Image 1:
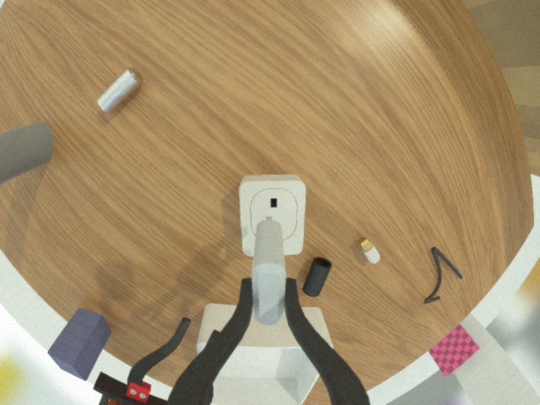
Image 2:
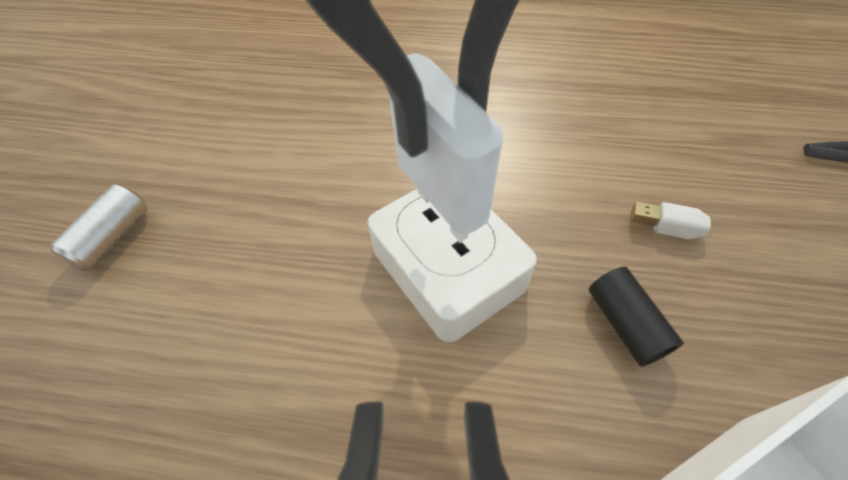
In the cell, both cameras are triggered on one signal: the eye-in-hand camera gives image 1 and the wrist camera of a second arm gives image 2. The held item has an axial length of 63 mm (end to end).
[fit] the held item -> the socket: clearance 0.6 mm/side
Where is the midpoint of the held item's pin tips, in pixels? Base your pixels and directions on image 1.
[268, 234]
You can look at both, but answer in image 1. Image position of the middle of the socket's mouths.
[274, 216]
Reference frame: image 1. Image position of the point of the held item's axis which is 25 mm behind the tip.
[268, 255]
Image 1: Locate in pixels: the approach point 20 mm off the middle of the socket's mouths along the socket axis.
[276, 227]
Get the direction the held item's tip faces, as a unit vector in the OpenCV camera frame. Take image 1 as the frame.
[0.00, -0.39, 0.92]
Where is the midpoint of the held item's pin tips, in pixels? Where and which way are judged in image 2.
[442, 215]
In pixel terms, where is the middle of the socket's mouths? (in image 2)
[445, 231]
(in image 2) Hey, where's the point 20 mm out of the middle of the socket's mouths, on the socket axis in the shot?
[445, 202]
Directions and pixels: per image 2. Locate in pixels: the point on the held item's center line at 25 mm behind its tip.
[442, 177]
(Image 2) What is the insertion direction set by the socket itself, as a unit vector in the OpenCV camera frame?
[0.03, 0.55, 0.83]
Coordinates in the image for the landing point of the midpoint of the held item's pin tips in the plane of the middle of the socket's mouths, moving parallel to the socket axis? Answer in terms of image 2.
[442, 244]
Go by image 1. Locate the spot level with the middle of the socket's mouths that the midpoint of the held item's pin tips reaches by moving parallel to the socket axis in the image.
[267, 222]
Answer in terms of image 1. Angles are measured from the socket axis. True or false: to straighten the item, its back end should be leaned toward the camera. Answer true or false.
true
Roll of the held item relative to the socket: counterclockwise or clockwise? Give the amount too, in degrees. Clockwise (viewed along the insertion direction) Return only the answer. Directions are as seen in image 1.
0.6° clockwise
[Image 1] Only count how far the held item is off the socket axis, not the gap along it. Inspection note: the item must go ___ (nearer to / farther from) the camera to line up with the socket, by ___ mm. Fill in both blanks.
Nearer to, 3.9 mm
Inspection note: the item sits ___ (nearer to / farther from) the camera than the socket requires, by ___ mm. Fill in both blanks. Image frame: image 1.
Farther from, 3.9 mm
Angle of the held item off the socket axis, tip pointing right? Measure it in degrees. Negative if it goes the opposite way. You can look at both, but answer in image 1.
+3.8
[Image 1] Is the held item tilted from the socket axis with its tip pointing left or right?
Right
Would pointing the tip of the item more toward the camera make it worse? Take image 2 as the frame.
No
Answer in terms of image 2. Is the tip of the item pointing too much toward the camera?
No
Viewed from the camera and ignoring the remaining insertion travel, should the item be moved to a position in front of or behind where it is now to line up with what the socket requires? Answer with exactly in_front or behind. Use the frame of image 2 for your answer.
behind
